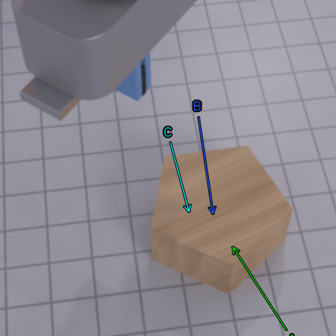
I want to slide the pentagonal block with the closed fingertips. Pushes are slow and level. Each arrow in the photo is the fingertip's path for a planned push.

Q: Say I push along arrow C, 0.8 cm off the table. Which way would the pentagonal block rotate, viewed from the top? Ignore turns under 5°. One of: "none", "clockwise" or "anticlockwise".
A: anticlockwise
